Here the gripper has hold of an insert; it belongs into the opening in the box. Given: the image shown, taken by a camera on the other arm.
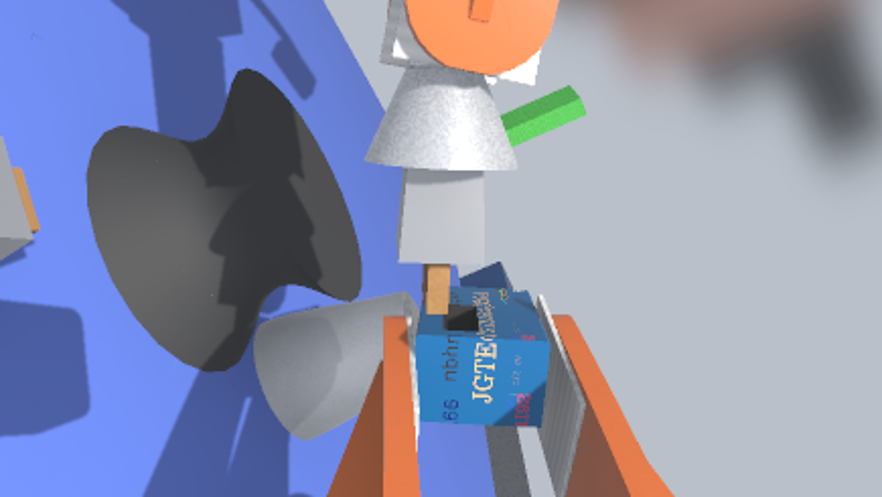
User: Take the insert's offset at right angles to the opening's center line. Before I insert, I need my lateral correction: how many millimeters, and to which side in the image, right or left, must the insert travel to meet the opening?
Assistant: 5.1 mm, right
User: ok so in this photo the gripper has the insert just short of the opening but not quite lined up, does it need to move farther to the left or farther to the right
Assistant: farther to the right
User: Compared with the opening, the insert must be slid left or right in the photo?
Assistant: Right
